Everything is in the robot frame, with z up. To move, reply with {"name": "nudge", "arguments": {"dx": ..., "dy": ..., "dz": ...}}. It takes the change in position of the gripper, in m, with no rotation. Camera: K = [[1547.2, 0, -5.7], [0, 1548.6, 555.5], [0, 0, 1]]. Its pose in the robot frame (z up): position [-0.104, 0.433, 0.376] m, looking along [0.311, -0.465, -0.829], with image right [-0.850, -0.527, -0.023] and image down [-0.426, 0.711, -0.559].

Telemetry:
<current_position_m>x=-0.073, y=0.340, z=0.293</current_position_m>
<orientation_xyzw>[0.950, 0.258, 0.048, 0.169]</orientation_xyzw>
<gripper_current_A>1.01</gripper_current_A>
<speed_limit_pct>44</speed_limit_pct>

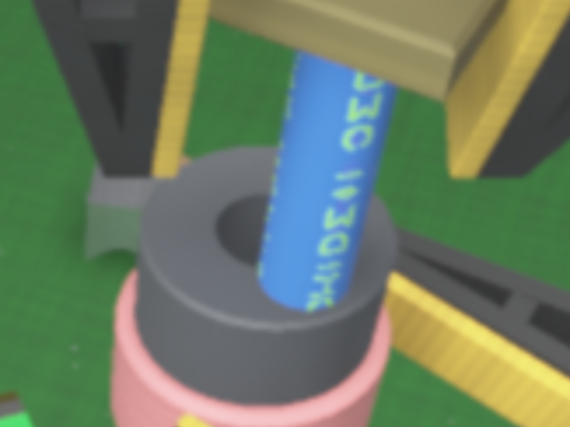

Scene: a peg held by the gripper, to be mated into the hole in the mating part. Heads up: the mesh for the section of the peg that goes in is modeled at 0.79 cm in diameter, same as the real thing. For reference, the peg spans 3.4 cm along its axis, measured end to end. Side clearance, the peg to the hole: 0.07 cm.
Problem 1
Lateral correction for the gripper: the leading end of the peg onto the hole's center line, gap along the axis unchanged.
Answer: {"name": "nudge", "arguments": {"dx": 0.005, "dy": -0.004, "dz": 0.000}}
